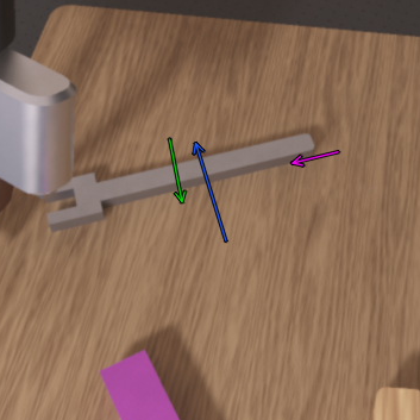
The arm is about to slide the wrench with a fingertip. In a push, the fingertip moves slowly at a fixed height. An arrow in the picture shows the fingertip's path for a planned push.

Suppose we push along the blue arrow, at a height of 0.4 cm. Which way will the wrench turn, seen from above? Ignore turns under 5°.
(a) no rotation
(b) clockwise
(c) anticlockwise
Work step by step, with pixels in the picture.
The push goes from (225, 241) to (195, 143).
In the picture, it goes mostly up.
The center of mass is at (170, 178).
The push's line passes right of the center of mass.
Pushing up, right of the center of mass, turns it counterclockwise.
Answer: c
